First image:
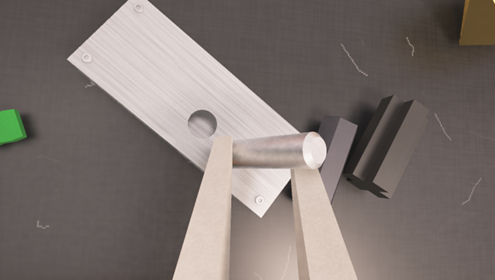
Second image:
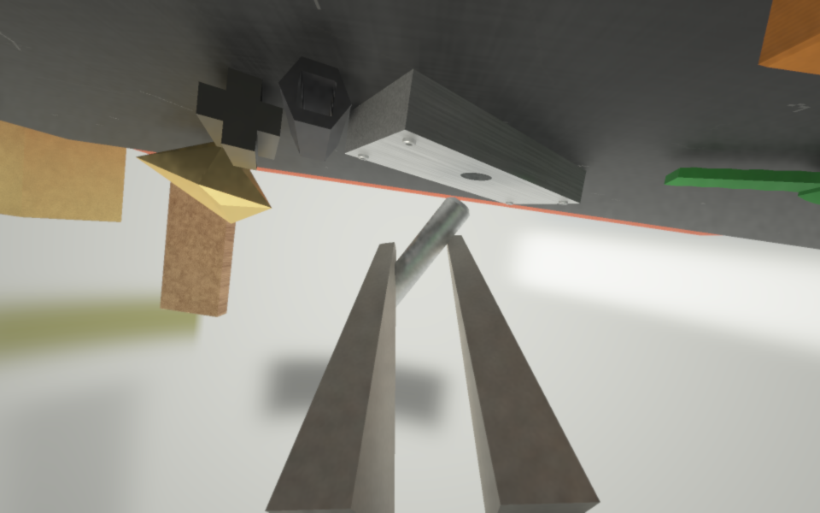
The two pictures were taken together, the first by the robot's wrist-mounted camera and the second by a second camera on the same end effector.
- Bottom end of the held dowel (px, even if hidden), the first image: (219, 155)
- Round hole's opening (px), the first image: (202, 124)
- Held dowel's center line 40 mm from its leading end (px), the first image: (299, 151)
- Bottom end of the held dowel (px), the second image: (460, 203)
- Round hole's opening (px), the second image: (476, 176)
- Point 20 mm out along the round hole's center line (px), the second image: (468, 225)
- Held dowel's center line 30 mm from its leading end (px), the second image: (409, 267)
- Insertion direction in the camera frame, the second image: [0.15, -0.99, -0.07]
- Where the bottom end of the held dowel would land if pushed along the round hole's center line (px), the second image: (466, 165)
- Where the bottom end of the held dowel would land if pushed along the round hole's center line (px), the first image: (215, 156)
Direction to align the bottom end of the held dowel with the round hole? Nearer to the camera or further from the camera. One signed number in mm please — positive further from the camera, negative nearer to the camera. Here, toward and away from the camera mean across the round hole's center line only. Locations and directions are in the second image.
14.9
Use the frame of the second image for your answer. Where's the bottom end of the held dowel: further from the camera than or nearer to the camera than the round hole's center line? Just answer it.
Nearer
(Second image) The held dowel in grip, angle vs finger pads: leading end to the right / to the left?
Right
